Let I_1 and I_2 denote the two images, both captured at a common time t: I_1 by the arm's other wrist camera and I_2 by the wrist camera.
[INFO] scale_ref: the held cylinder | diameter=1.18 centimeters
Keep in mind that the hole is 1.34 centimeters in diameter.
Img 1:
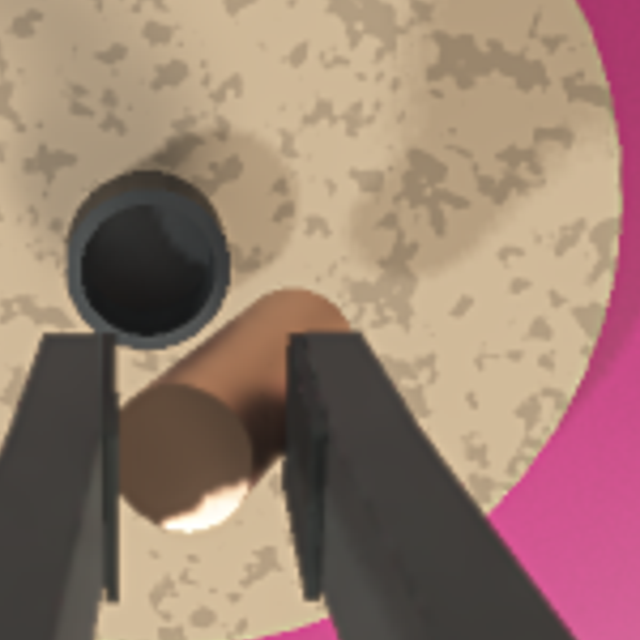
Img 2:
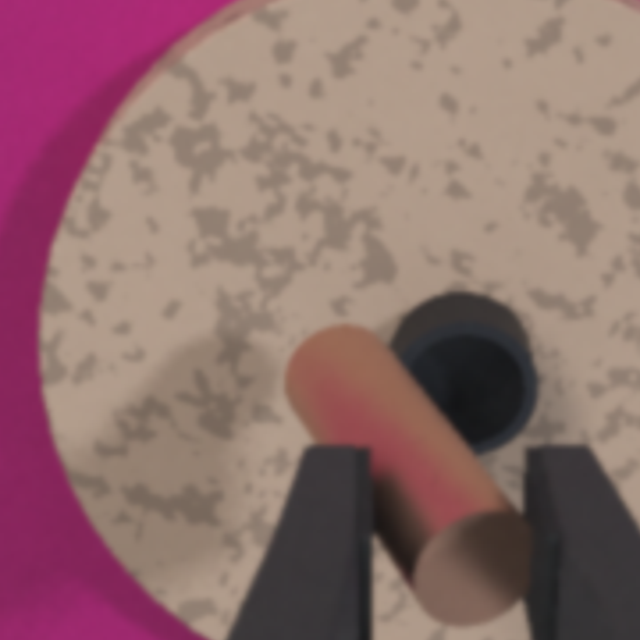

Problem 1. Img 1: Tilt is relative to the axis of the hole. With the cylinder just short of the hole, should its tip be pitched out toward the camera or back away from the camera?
Out toward the camera
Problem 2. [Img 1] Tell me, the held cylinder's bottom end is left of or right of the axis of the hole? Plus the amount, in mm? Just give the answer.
right, 12.2 mm
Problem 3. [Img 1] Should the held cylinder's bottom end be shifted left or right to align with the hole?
left
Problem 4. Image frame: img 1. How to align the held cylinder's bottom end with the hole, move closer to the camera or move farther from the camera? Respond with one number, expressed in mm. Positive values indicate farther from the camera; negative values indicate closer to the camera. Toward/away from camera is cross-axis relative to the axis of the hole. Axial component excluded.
-8.5
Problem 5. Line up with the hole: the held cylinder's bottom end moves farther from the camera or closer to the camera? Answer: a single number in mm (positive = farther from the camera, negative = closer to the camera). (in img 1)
-8.5
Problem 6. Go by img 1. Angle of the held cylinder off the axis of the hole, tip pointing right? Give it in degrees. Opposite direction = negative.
17
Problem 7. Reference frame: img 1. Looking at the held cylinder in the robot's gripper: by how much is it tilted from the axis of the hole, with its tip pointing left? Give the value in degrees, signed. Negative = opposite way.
-17
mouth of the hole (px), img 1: (148, 271)
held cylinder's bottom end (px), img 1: (294, 349)
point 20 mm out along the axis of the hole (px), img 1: (153, 325)
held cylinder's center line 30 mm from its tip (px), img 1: (209, 428)
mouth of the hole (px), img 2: (464, 390)
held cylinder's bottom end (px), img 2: (338, 376)
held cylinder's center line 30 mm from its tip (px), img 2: (441, 519)
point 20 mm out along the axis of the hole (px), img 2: (475, 473)
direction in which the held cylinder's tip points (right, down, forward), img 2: [-0.30, -0.52, 0.80]
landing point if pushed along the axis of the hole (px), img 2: (338, 344)
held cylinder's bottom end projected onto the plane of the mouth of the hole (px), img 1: (286, 325)
